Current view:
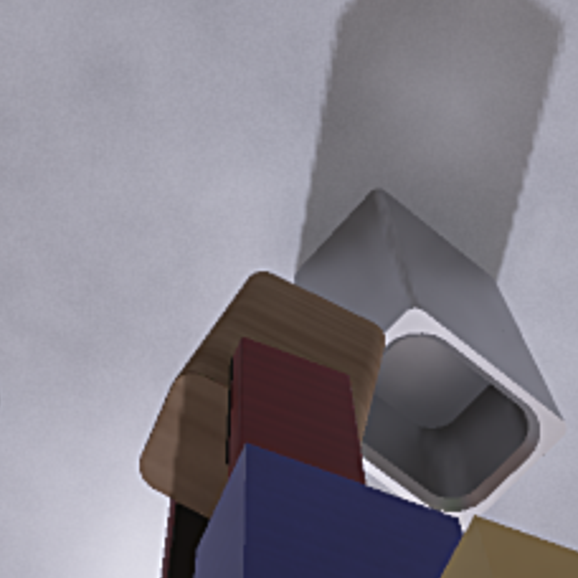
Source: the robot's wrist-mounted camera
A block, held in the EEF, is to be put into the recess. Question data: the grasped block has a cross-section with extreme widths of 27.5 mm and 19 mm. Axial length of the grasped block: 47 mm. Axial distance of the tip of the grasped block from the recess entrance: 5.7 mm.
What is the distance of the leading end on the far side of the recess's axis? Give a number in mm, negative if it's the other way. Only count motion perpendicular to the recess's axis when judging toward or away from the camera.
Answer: -25.7
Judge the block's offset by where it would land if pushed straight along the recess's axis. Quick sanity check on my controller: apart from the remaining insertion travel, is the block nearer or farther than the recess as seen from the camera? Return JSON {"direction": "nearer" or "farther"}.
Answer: {"direction": "nearer"}
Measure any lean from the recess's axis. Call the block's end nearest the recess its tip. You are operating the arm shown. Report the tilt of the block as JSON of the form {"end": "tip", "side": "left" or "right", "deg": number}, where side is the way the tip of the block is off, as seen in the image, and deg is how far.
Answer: {"end": "tip", "side": "right", "deg": 10}
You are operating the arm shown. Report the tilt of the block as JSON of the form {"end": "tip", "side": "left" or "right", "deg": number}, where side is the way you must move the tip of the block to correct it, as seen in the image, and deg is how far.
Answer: {"end": "tip", "side": "left", "deg": 10}
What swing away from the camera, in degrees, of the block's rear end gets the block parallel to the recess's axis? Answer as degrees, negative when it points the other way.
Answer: 11
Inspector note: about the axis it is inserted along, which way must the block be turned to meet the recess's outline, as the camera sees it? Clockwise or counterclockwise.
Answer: clockwise
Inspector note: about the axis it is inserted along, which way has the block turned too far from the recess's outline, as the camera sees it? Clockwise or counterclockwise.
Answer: counterclockwise
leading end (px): x=301, y=342
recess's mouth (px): x=436, y=424
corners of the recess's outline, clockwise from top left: x=415, y=327, x=545, y=429, x=455, y=516, x=326, y=419
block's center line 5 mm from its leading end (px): x=297, y=352
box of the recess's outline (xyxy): [326, 327, 545, 516]
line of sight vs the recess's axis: 35 degrees
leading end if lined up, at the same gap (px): x=441, y=442
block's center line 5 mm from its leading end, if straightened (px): x=302, y=356
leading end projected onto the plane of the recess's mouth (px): x=300, y=326
